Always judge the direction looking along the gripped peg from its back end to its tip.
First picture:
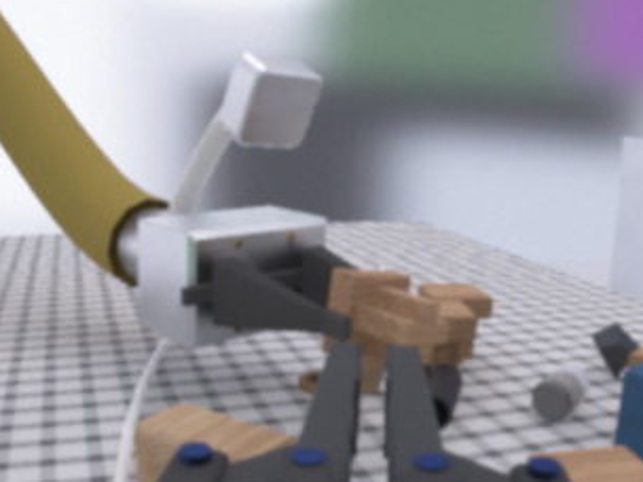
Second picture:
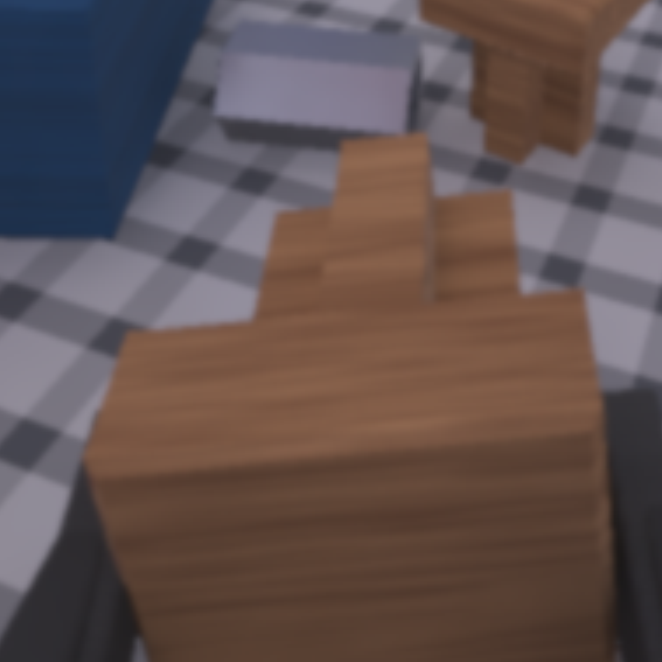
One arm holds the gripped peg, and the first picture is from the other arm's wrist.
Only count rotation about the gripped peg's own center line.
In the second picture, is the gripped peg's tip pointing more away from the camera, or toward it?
away
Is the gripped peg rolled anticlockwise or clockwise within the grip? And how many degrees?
anticlockwise, 8 deg
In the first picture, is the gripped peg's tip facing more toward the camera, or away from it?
toward
